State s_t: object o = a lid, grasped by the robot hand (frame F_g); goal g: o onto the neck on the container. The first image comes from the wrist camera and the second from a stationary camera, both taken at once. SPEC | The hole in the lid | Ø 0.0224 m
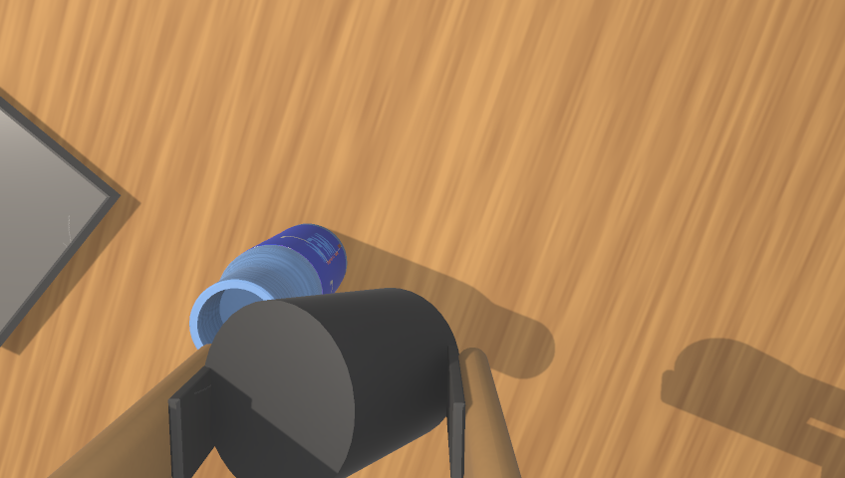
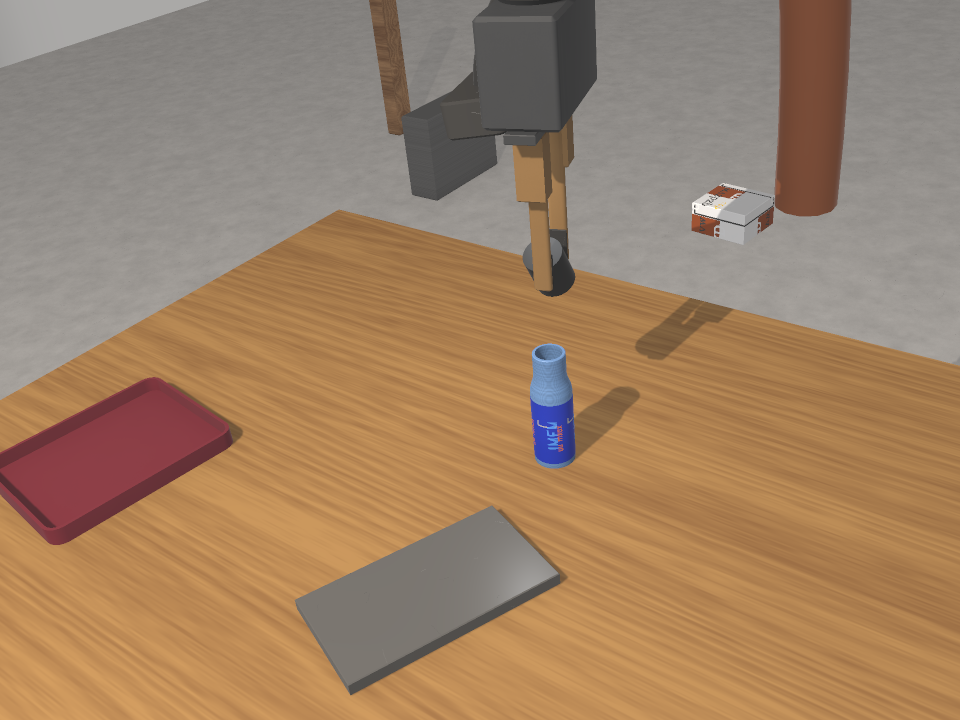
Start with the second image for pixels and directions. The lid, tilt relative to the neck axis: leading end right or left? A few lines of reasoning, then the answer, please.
Leading end at (556, 280)
10 mm back along its center line: (551, 271)
If it were straight, that would be at (555, 266)
The difference has a component of 4.1 px left
At about 1.55 px/mm, that's 4.1 / 1.55 = 2.6 mm
Its back end leans asin(2.6 / 10) = 15° that way, so its leading end points right
=> Right

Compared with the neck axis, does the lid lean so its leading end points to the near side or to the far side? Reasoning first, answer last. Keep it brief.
Leading end at (556, 280)
10 mm back along its center line: (551, 271)
If it were straight, that would be at (555, 266)
The difference has a component of 3.0 px to the near side
At about 0.73 px/mm, that's 3.0 / 0.73 = 4.1 mm
Its back end leans asin(4.1 / 10) = 24° that way, so its leading end points to the far side
=> Far side

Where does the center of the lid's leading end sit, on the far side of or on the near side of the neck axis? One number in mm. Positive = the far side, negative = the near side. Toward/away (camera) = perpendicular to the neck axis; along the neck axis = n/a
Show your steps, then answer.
The second image: leading end at (556, 280), neck at (548, 352)
The first image: leading end at (393, 362), neck at (236, 326)
Let g be the gap along the axis, d the offset away from the second image's camera, and s the offset to the right in the second image
s ≈ 7.7 mm
In the second image it looks 46.9 mm out along the axis: 0.84 g + 0.54 d = 46.9
In the first image it looks -14.7 mm out along the axis: 0.4 g - 0.83 d + 0.4 s = -14.7
Solving: g = 32.1 mm, d = 36.9 mm
=> +36.9

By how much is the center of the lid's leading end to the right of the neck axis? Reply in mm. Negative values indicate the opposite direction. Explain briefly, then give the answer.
Leading end at (556, 280), neck at (548, 352)
Gap along the axis ≈ 32.0 mm
Pushed straight on, it lands at (558, 322)
Its miss has a component of 11.7 px right
Scale that way ≈ 1.53 px/mm
Offset = 11.7 / 1.53 = 7.6 mm
=> +7.6
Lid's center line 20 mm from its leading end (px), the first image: (321, 384)
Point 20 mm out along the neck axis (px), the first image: (204, 355)
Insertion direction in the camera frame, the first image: [0.01, -0.14, 0.99]
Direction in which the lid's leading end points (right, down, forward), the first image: [0.48, 0.02, 0.88]
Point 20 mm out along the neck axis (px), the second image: (546, 325)
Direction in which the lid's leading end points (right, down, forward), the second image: [0.35, 0.48, 0.80]
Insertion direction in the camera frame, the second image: [0.09, 0.83, 0.54]
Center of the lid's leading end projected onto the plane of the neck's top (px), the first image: (401, 314)
